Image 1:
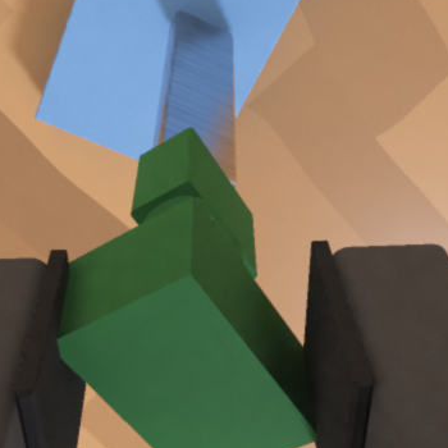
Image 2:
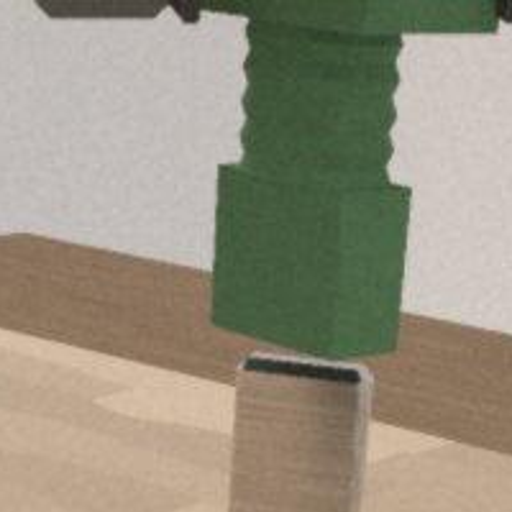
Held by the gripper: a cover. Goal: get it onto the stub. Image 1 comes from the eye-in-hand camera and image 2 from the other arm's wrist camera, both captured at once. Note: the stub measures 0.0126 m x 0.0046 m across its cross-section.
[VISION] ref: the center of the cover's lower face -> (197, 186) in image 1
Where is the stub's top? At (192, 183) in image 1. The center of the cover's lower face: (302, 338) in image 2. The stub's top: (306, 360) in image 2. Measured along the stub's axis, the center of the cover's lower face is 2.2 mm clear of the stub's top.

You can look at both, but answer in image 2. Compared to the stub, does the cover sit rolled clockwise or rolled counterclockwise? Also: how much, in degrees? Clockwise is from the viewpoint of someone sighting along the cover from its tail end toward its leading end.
Clockwise, 33 degrees
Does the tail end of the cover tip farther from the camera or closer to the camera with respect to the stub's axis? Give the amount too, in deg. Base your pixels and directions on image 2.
Closer, 1 degree
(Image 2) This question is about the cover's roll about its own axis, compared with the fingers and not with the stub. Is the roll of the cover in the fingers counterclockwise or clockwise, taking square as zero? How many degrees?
Counterclockwise, 31 degrees
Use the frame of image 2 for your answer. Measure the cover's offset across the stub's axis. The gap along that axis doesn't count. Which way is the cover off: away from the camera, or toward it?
toward
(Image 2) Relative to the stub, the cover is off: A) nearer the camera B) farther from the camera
A
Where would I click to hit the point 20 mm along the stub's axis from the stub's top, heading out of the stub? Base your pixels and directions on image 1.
(187, 270)
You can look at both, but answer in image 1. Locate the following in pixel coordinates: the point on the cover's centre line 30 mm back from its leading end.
(193, 329)
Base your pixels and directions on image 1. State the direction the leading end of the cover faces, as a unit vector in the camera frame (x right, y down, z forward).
[0.04, -0.64, 0.76]
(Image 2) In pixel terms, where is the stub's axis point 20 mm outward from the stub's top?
(324, 131)
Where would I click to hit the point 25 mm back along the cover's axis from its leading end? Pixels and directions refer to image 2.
(322, 43)
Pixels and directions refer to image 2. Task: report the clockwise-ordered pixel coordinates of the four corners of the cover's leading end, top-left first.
(207, 325), (275, 316), (399, 352), (331, 363)
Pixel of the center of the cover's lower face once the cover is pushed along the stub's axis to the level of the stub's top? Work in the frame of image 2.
(300, 362)
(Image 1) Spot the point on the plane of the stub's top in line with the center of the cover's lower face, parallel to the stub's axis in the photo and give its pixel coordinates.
(197, 178)
